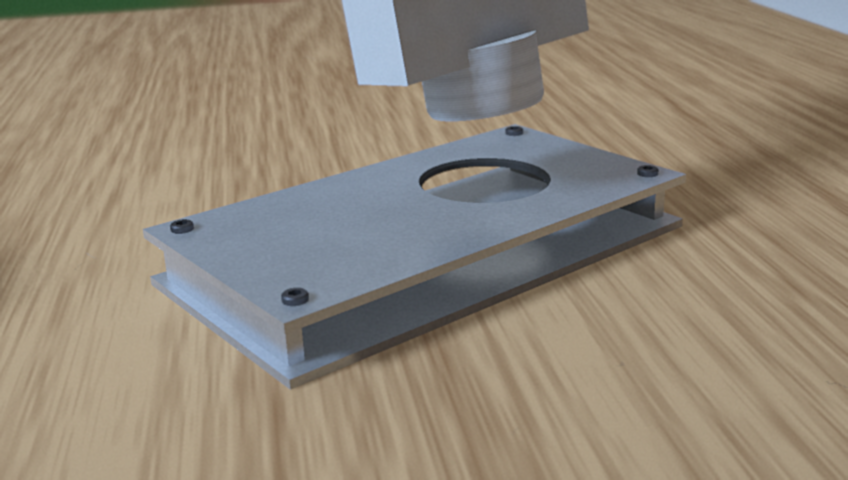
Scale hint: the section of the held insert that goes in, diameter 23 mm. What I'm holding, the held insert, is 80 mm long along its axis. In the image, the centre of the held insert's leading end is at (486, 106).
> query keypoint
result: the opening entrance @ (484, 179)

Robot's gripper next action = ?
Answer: Tilt the held insert's top 8° right and 5° toward the camera, pivoting on its leading end. Shift the held insert 6.8 mm away from the camera. Then push it straight in.
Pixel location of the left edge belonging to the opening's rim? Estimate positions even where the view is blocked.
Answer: (421, 179)
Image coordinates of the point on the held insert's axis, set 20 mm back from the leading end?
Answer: (469, 2)
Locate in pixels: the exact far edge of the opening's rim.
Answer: (484, 158)
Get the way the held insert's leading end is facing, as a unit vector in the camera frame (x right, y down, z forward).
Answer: [0.17, 0.94, 0.31]
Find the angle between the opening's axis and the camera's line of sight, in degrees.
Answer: 70°
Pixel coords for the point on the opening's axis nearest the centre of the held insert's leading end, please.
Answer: (483, 97)
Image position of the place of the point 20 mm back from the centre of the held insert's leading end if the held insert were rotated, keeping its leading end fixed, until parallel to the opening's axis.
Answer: (485, 2)
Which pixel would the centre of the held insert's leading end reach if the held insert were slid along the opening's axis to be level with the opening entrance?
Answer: (486, 190)
